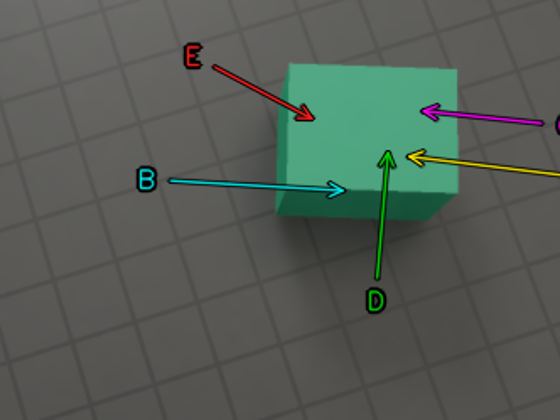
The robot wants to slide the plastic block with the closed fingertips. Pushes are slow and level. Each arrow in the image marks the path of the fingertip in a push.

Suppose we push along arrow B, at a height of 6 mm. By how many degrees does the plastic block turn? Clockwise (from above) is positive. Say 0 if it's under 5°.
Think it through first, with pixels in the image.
The push goes from (170, 180) to (342, 190).
In the image, it goes mostly right.
The center of mass is at (361, 145). Projected to the push's height, it's at (355, 156).
The push's line passes below the center of mass.
Pushing right, below the center of mass, turns it counterclockwise.
Answer: -35
